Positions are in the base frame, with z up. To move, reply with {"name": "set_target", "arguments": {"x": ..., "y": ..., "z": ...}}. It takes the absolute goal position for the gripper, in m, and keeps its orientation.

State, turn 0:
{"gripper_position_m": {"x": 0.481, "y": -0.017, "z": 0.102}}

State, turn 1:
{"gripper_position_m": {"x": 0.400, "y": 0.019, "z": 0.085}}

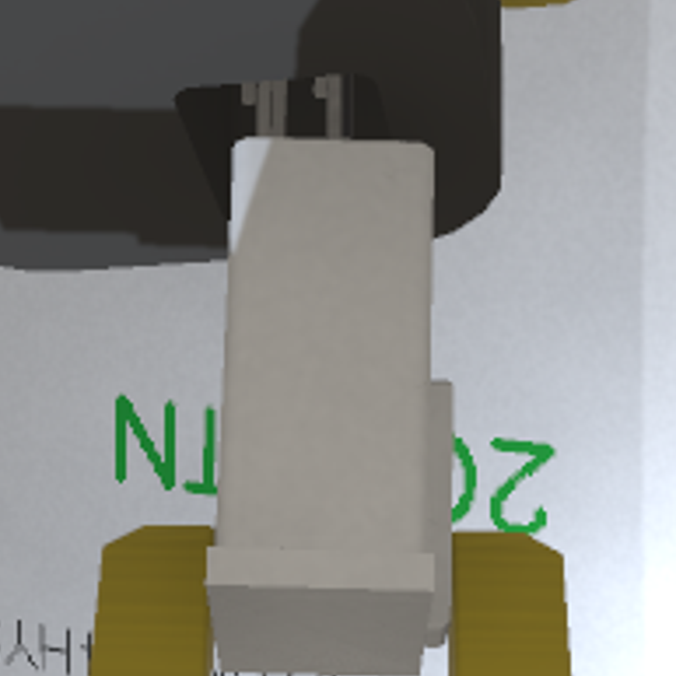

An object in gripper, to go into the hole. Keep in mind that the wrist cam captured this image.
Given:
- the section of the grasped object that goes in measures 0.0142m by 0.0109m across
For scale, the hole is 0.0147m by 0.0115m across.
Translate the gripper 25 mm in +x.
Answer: {"name": "set_target", "arguments": {"x": 0.425, "y": 0.019, "z": 0.085}}
